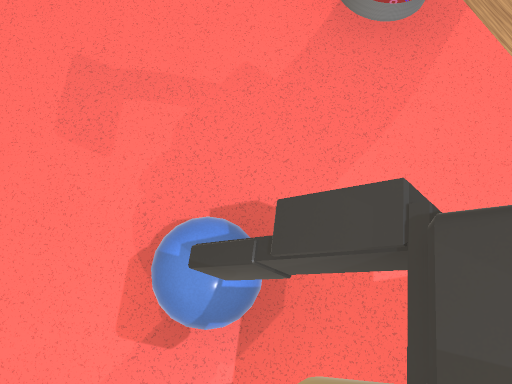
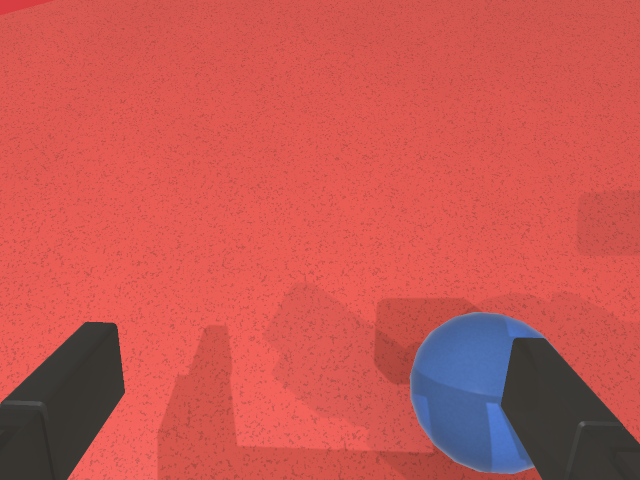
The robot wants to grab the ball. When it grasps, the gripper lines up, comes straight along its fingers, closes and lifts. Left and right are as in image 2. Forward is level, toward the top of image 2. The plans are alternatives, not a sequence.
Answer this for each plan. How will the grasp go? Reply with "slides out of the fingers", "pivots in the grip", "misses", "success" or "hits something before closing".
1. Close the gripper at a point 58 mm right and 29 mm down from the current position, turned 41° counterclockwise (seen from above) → success
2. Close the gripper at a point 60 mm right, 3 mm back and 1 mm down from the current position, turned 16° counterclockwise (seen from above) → misses
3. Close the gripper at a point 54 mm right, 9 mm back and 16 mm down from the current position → slides out of the fingers
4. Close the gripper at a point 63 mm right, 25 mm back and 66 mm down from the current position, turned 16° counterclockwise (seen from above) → hits something before closing
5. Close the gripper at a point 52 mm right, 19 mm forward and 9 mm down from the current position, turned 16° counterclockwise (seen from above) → slides out of the fingers
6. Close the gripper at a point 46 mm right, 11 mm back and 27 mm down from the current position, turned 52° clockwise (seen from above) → slides out of the fingers
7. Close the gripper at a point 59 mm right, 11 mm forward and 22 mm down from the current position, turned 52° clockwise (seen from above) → success
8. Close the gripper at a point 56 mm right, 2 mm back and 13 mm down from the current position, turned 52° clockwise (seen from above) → slides out of the fingers
